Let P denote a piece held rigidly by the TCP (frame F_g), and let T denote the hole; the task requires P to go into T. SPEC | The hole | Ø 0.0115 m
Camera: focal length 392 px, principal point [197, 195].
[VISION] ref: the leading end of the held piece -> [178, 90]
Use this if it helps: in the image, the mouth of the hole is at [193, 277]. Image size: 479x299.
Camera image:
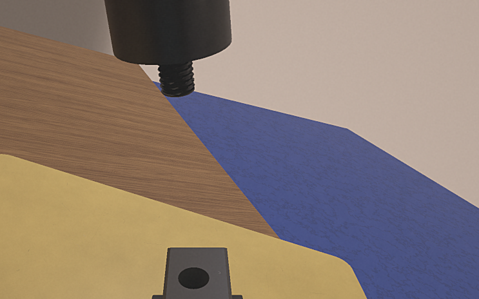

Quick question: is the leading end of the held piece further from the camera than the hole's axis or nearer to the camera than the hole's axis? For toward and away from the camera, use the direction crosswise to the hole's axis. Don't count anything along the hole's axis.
further
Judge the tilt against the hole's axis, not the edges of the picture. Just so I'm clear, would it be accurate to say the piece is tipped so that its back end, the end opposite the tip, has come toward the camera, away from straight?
Yes
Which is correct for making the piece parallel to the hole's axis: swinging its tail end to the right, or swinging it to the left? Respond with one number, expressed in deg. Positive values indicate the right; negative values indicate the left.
+5
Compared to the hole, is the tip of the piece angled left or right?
Right.
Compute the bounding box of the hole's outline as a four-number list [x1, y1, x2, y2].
[178, 267, 209, 289]
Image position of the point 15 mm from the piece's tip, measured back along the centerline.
[171, 36]
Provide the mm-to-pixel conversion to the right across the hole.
2.7
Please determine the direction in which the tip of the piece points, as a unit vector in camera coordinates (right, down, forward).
[0.08, 0.79, 0.61]
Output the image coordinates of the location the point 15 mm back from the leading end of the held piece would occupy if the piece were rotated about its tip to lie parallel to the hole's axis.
[176, 34]
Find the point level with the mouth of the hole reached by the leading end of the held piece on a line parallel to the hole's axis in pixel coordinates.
[182, 270]
